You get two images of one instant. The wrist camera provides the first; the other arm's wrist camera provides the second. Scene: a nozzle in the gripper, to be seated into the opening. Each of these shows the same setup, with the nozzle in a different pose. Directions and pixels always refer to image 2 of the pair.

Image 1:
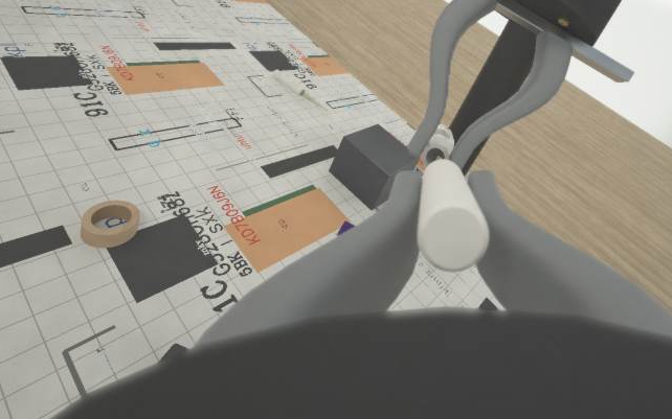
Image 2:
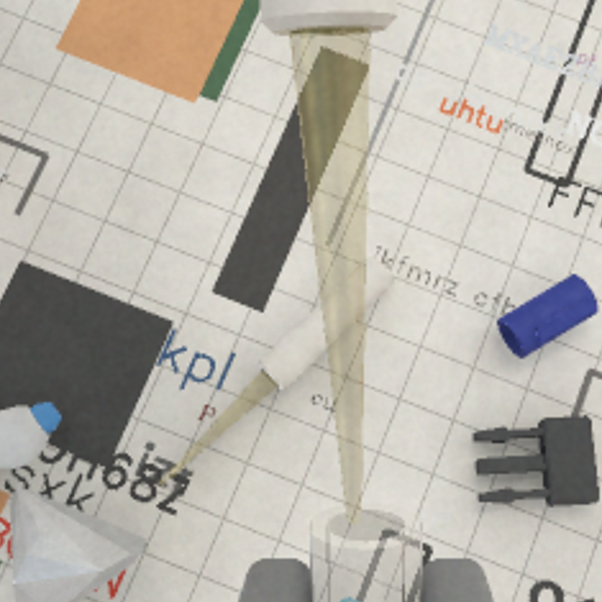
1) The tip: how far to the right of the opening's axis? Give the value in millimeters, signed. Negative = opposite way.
-1.3
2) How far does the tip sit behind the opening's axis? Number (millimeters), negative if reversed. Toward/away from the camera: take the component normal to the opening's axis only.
-0.7
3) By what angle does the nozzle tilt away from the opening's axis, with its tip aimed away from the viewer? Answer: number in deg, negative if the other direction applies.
0

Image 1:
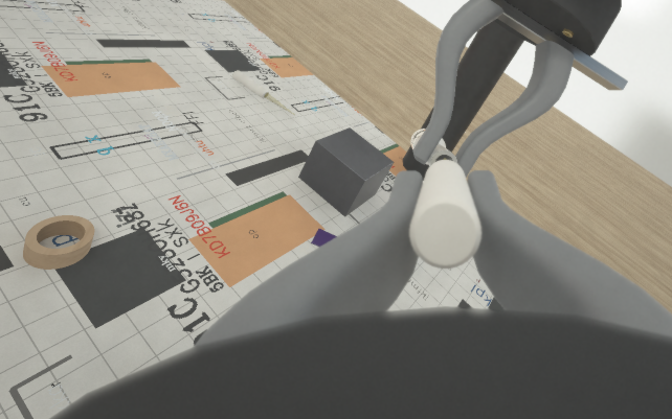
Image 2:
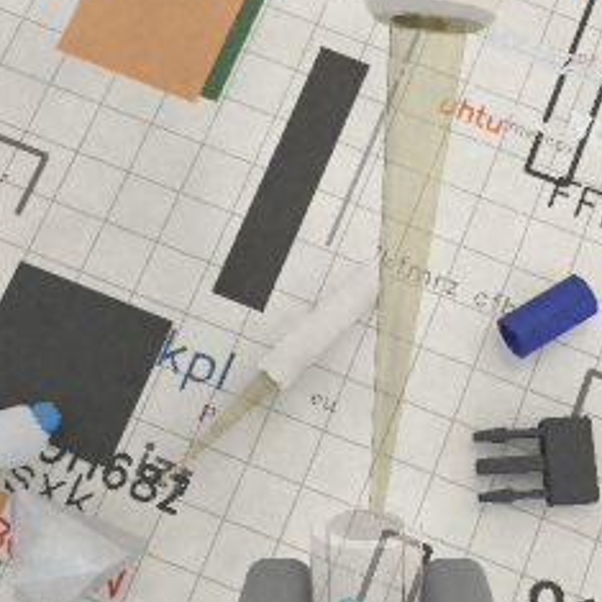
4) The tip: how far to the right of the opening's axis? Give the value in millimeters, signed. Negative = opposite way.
1.1
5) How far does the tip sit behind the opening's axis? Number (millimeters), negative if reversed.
-1.9
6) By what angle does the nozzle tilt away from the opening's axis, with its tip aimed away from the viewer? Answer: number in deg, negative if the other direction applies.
-4

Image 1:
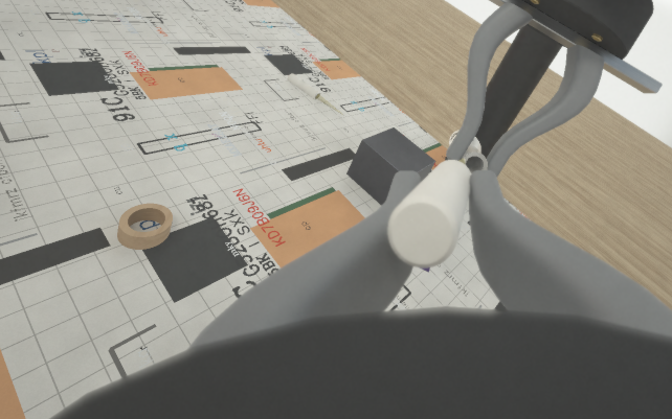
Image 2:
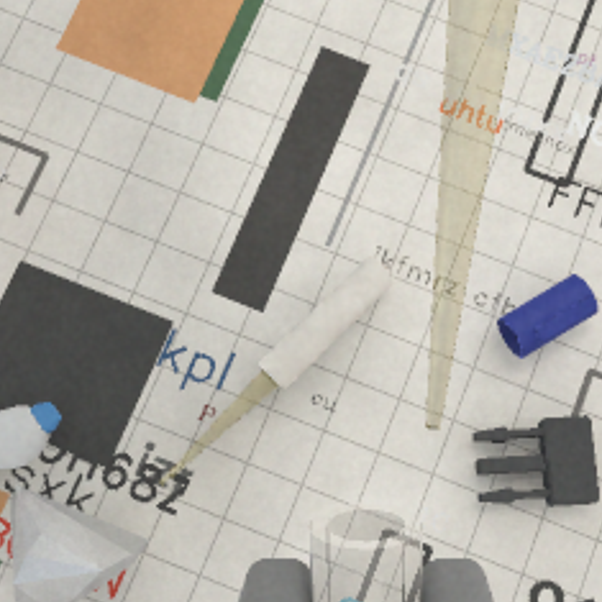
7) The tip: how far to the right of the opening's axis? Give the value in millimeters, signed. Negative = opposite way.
7.2
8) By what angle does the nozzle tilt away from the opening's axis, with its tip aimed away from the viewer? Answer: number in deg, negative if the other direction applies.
-4
